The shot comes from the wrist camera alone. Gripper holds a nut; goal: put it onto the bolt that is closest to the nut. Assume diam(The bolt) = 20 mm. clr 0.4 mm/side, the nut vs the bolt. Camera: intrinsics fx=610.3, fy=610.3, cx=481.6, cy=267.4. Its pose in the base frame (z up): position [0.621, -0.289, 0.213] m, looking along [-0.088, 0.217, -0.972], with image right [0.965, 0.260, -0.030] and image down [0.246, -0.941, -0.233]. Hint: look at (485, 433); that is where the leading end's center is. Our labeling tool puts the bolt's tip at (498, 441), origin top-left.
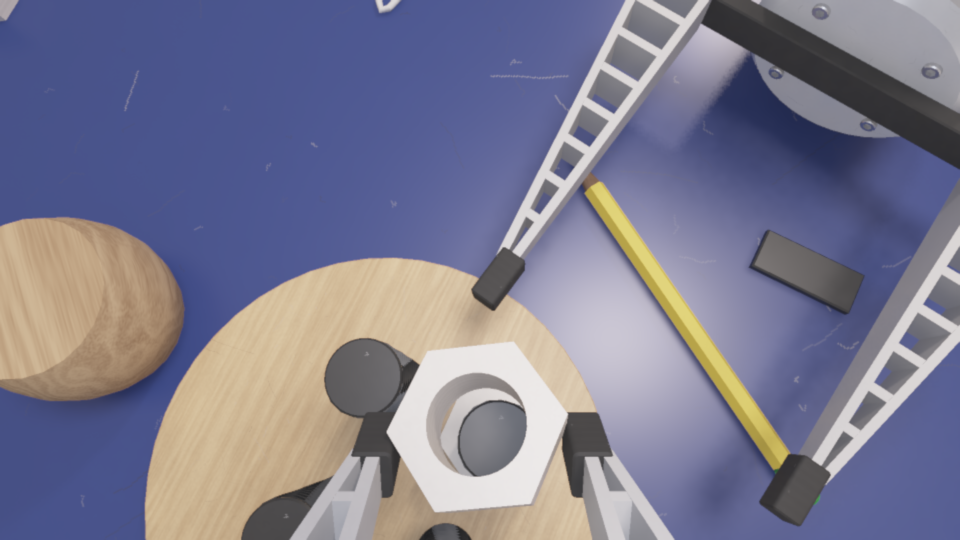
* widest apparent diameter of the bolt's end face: 80 px
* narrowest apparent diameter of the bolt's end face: 77 px
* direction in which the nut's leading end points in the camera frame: [0.12, 0.38, 0.92]
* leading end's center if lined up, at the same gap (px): (498, 442)
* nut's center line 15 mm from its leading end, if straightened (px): (483, 436)
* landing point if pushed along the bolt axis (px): (485, 433)
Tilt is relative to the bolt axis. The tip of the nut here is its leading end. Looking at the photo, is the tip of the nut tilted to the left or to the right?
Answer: To the right.
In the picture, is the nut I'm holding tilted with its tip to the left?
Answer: No
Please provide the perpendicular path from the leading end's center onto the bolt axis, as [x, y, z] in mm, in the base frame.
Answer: [3.3, -1.1, 0.0]
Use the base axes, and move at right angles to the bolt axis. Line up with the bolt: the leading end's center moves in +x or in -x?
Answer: +x
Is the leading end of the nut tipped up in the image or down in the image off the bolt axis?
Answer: down
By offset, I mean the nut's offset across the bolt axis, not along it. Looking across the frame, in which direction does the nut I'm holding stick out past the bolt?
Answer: To the left.
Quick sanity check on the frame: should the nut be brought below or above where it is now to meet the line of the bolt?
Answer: Below
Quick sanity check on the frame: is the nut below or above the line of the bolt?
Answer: Above
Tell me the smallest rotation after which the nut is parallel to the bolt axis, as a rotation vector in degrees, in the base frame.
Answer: [7, 7, 0]
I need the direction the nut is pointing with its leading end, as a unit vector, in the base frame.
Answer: [0.12, -0.13, -0.98]
